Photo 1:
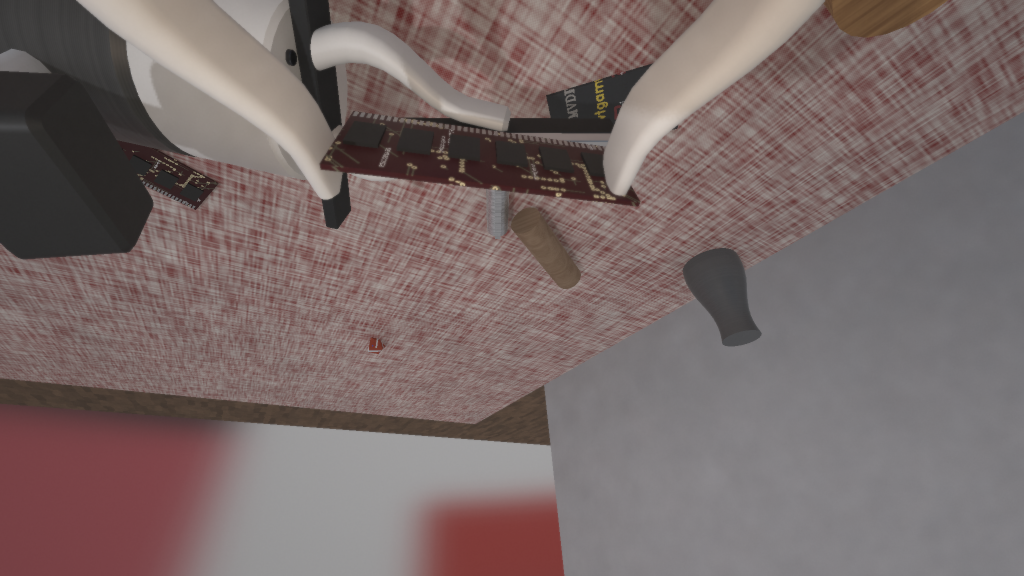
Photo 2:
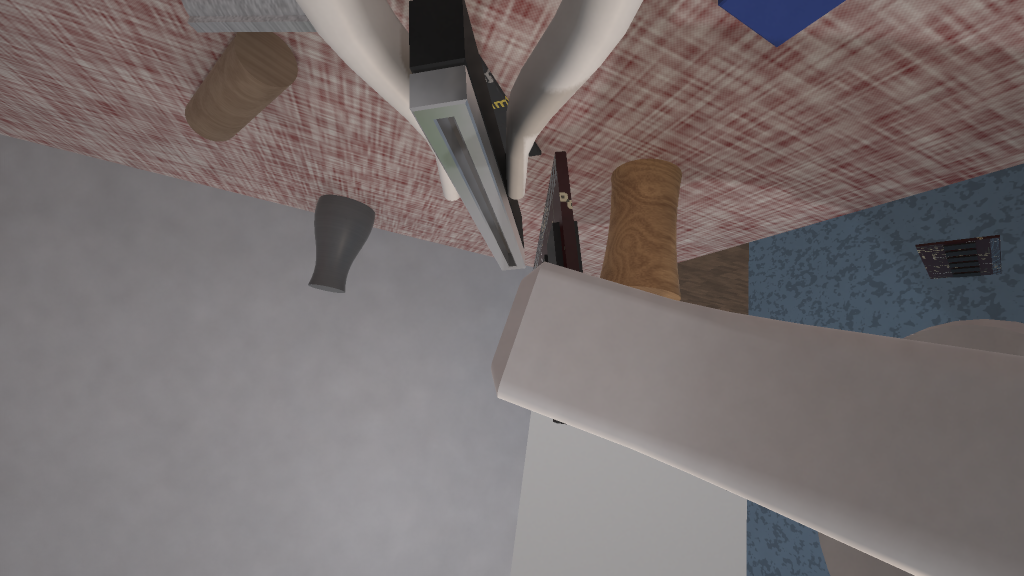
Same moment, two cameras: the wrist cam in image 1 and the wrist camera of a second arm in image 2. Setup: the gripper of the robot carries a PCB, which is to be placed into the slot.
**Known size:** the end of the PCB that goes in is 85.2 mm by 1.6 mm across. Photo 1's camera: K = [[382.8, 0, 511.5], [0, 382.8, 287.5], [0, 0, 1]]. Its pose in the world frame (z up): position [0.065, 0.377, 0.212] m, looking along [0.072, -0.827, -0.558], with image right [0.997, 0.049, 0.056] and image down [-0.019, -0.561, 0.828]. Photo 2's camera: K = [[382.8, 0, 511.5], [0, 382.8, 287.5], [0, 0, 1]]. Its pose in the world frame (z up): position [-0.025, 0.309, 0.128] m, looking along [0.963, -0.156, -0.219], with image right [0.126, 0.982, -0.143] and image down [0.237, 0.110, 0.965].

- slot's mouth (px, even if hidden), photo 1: (501, 153)
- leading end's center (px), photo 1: (487, 132)
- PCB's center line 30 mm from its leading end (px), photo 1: (489, 175)
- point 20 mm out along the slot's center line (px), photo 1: (504, 178)
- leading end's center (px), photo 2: (539, 250)
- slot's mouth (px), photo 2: (491, 222)
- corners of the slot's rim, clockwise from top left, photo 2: (437, 124), (453, 121), (516, 266), (508, 266)
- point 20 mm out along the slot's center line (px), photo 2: (495, 292)
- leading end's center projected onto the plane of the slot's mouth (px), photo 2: (535, 208)
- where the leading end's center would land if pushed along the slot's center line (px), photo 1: (487, 119)
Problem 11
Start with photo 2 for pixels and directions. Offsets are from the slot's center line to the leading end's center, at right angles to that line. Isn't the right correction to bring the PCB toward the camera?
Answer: No
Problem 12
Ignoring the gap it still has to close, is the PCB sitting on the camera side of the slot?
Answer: Yes
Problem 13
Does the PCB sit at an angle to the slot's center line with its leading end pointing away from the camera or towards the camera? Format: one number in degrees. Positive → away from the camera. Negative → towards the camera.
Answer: 0
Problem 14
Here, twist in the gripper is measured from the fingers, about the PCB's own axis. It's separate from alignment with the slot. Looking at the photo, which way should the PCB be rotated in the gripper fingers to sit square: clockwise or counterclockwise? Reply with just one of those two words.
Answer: counterclockwise
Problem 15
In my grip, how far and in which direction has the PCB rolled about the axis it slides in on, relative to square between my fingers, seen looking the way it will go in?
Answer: 8° clockwise
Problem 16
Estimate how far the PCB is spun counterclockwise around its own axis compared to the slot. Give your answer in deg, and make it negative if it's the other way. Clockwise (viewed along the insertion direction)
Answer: -8
